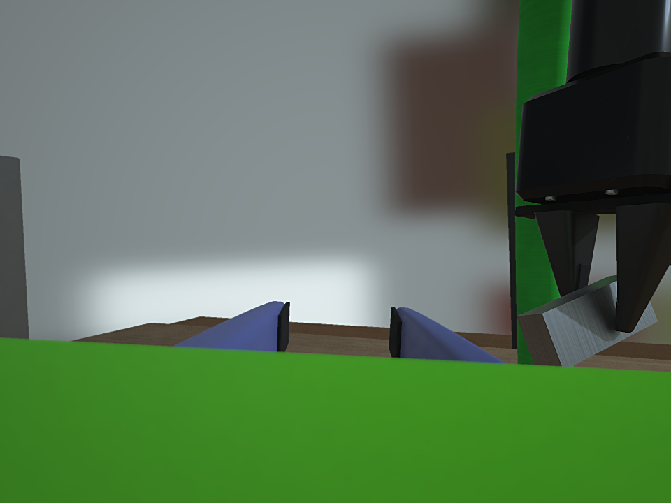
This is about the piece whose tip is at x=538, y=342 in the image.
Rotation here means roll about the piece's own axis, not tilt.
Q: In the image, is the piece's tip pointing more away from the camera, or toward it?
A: toward

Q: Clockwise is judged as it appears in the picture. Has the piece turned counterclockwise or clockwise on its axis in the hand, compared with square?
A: counterclockwise
